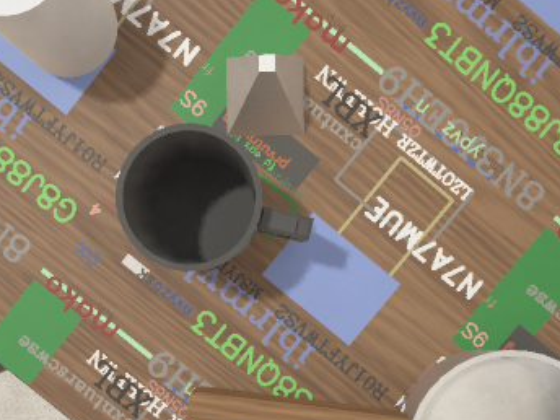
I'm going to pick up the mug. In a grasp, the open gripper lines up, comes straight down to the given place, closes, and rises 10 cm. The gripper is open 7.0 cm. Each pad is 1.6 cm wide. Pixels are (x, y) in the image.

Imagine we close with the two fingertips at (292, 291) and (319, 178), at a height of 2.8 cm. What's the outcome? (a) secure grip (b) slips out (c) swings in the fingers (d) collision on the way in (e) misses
a
